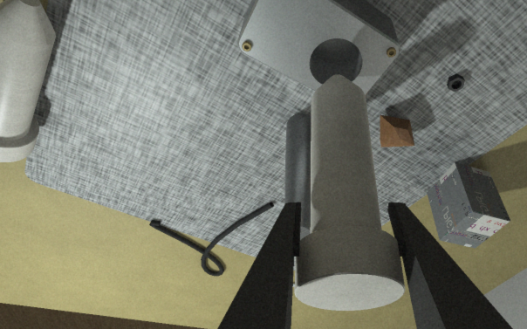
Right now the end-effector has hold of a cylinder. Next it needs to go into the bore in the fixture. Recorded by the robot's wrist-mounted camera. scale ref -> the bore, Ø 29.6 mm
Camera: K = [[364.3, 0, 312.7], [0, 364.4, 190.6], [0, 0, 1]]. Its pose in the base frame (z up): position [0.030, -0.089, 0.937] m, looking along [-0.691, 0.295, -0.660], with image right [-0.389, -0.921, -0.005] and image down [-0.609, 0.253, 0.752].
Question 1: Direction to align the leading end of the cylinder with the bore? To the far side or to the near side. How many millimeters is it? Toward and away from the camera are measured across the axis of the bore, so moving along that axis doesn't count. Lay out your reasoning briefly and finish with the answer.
Leading end at [337, 81], bore at [335, 64]
Gap along the axis ≈ 6.0 mm
Pushed straight in, it lands at [336, 75]
Its miss has a component of 11.7 px to the far side
Scale that way ≈ 1.61 px/mm
Offset = 11.7 / 1.61 = 7.3 mm
Answer: 7.3 mm to the near side
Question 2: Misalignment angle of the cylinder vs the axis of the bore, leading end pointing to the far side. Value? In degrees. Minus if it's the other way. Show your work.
Leading end at [337, 81]
50 mm back along its center line: [341, 148]
If it were straight, that would be at [341, 140]
The difference has a component of 8.9 px to the far side
At about 1.58 px/mm, that's 8.9 / 1.58 = 5.6 mm
Its back end leans asin(5.6 / 50) = 6° that way, so its leading end points to the near side
Answer: -6
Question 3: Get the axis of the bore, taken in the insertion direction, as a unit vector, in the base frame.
[0.00, 0.00, -1.00]
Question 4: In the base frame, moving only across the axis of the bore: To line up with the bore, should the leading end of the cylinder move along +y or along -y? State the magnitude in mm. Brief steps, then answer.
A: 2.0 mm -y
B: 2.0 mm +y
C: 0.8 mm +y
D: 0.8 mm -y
Move right ≈ 0.0 mm, along [-0.28, -0.96, 0.00]
Move to the far side ≈ -7.3 mm, along [-0.96, 0.28, 0.00]
y: 0.0 × -0.96 + -7.3 × 0.28 = -2.0 mm
Answer: A
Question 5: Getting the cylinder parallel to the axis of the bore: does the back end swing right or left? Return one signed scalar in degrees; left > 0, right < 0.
0
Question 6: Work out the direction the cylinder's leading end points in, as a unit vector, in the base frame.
[0.11, -0.04, -0.99]
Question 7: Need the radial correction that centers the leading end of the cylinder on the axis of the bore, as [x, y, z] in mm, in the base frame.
[7.0, -2.0, 0.0]
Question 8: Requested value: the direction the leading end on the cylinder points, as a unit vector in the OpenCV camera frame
[0.00, -0.82, 0.57]
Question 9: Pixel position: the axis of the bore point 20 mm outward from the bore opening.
[337, 84]
